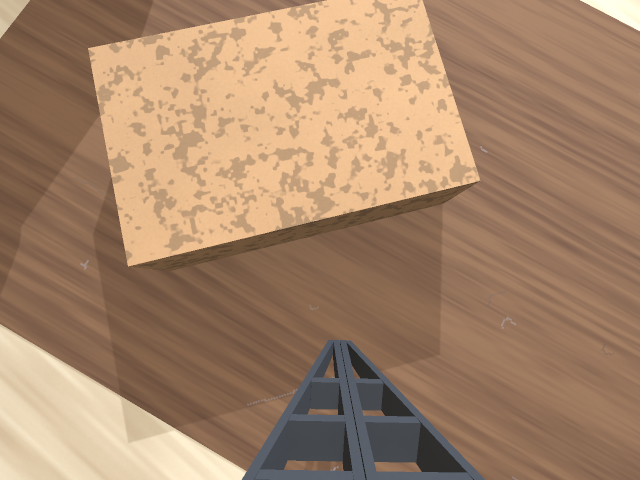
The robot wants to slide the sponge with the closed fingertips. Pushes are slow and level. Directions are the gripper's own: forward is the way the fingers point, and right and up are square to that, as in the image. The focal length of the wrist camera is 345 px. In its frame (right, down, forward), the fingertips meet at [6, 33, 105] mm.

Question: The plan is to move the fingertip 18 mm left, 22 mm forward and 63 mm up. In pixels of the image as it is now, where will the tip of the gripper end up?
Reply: [289, 137]

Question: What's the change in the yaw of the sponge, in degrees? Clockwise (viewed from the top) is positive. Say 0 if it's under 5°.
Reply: 0

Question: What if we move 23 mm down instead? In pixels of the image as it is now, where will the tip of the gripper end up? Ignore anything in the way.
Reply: [335, 412]

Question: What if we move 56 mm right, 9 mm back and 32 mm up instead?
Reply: [561, 259]

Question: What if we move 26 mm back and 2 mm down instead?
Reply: [347, 410]
